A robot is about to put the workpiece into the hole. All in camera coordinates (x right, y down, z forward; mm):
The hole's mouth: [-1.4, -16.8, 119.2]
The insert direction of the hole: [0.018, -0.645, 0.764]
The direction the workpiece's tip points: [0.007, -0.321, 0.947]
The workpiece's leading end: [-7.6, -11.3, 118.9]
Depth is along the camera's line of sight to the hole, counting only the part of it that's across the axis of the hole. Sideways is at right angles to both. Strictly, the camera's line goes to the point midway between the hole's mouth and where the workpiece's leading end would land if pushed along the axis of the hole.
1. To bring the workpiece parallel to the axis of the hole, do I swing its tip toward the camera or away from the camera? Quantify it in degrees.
toward, 21.4 degrees
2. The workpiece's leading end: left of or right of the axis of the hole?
left
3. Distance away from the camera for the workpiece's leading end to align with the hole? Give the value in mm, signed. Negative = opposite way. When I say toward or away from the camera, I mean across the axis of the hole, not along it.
-4.5
